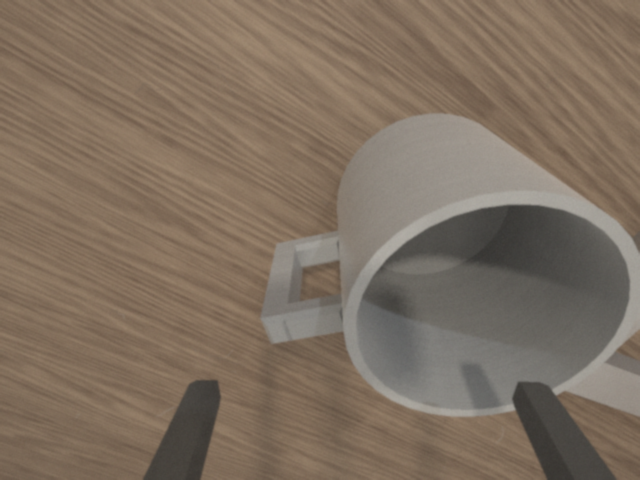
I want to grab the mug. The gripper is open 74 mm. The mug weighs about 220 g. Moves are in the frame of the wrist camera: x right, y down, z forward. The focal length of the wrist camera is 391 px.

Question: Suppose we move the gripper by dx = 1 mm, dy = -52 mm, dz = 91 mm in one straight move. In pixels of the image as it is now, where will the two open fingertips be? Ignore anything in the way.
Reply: [270, 209] and [423, 209]

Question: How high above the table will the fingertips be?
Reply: -3 mm

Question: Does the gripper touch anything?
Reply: Yes.

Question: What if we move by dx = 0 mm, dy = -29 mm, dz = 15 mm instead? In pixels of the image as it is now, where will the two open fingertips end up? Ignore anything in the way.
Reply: [232, 269] and [488, 270]

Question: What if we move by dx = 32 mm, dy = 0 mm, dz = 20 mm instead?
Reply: [340, 363] and [587, 364]
